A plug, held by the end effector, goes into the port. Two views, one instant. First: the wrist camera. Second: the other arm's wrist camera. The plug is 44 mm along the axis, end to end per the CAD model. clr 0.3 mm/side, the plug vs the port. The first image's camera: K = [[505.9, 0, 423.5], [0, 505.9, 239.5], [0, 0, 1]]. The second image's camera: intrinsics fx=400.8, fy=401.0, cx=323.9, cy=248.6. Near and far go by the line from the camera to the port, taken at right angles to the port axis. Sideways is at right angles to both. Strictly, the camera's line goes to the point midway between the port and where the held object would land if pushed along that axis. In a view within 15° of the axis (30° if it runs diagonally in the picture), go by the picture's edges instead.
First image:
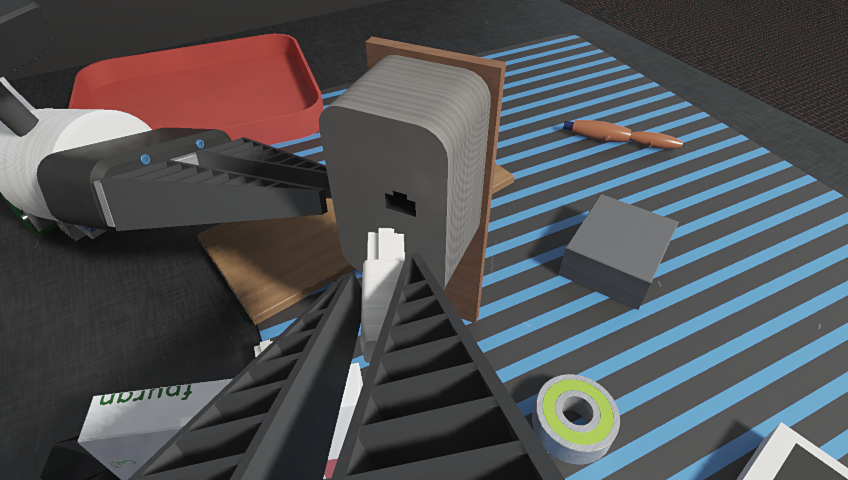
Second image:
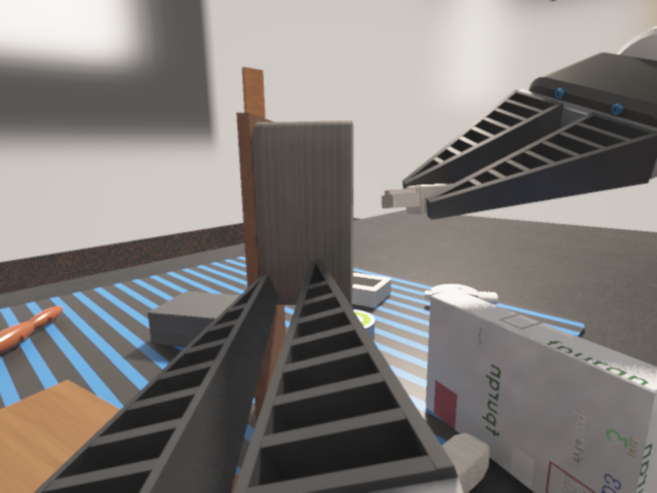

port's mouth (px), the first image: [400, 205]
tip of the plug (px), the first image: [385, 239]
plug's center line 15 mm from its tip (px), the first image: [385, 273]
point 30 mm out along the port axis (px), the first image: [358, 261]
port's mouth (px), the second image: [352, 199]
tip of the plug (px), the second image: [387, 201]
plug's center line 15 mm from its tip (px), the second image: [413, 200]
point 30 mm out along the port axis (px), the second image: [416, 199]
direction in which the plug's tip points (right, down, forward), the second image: [-0.92, 0.09, -0.38]
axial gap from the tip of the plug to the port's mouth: 16.6 mm
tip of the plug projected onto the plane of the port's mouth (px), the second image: [353, 201]
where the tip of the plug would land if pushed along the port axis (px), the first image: [406, 209]
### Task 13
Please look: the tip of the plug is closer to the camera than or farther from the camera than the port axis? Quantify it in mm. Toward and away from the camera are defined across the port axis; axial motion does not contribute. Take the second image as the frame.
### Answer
2.7 mm farther
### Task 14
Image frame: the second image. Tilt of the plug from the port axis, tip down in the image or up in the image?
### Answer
down
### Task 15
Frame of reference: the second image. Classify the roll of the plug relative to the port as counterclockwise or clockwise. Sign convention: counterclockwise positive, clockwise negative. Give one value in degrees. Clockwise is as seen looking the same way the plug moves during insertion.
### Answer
-8
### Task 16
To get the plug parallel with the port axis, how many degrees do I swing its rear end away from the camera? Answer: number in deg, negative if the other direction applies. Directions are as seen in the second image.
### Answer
-28
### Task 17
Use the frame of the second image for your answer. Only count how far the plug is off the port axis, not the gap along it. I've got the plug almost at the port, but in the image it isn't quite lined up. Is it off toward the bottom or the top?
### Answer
bottom
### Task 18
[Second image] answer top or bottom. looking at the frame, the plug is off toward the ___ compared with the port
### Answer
bottom
